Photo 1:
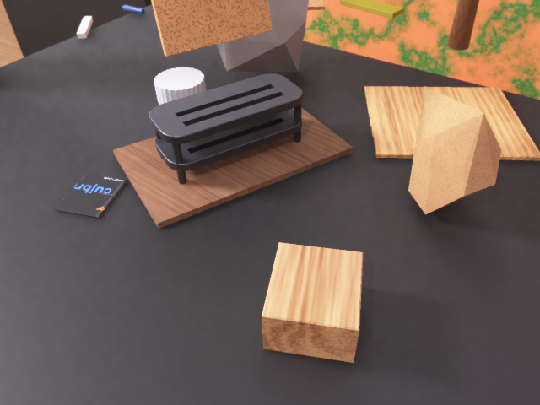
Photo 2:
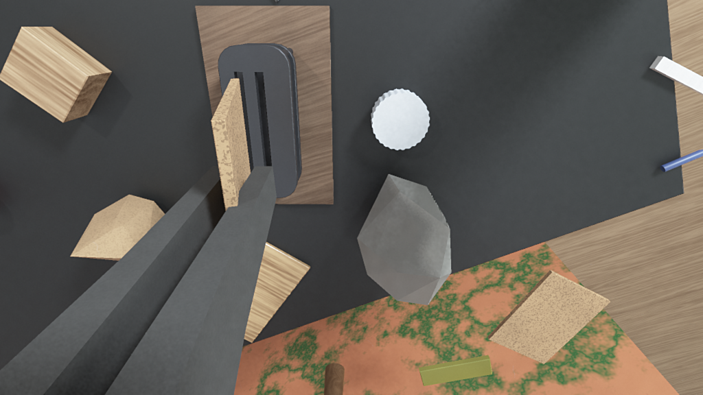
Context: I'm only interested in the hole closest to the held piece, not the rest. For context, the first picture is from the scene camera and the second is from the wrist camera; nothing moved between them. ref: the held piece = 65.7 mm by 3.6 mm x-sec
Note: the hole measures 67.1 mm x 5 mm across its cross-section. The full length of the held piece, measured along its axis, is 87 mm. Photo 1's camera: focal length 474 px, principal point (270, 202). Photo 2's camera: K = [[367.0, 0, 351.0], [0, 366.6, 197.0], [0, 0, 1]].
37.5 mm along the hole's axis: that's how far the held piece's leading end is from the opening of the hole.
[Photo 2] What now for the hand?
Tilt the held piece's rear end 14° to the left, pivoting on its leading end. Move the held piece 2.2 mm to the right and 1.6 mm toward the bottom of the picture. Then slide it straight in.
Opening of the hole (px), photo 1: (226, 99)
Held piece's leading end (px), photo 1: (220, 42)
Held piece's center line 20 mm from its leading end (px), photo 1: (213, 4)
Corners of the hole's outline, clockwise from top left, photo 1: (174, 113), (271, 84), (275, 87), (178, 117)
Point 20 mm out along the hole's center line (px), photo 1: (224, 69)
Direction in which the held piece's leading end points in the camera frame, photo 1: [0.14, 0.86, 0.48]
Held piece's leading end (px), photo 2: (243, 144)
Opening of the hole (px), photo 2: (264, 129)
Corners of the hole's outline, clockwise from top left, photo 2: (254, 71), (263, 71), (273, 180), (265, 180)
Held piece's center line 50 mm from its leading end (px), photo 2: (239, 180)
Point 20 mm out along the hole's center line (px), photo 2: (256, 138)
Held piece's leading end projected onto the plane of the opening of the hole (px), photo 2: (260, 126)
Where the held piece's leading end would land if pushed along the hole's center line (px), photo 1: (226, 102)
